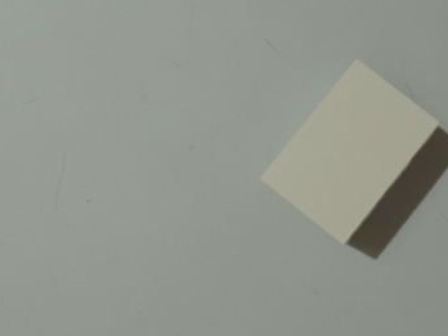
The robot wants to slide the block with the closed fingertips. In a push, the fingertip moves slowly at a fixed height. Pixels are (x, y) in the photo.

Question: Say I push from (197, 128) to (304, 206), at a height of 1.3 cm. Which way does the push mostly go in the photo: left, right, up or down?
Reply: right

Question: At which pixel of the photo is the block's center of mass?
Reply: (351, 154)

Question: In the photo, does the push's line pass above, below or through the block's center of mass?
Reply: Below it

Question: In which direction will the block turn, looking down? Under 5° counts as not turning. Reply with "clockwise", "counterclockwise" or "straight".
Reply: counterclockwise
